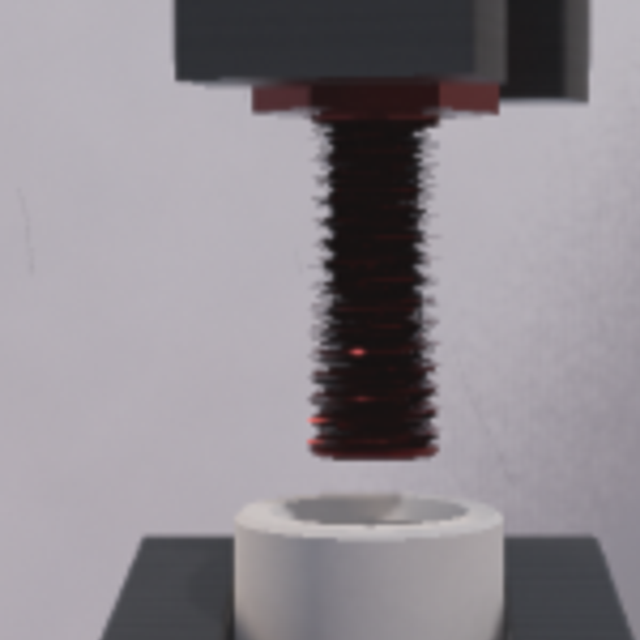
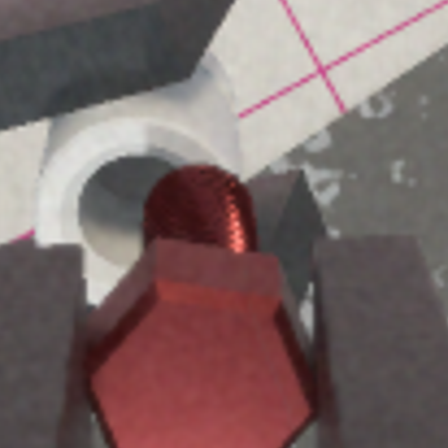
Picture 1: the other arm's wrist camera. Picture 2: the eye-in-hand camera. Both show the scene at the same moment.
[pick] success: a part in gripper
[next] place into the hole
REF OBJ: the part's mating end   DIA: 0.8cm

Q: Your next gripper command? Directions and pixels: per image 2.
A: Shift the part 4.3 mm left and 1.5 mm away from the camera. Then guide it straight in.
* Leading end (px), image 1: (373, 453)
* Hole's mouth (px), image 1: (369, 510)
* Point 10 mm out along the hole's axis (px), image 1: (369, 331)
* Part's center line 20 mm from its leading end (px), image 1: (375, 111)
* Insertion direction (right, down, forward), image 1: [0.00, 1.00, 0.00]
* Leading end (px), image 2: (199, 214)
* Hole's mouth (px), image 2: (138, 218)
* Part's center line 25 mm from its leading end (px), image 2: (200, 384)
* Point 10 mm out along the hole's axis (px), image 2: (134, 278)
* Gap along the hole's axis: 2.6 mm
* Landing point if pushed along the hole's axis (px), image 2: (199, 200)
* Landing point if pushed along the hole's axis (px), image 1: (373, 498)
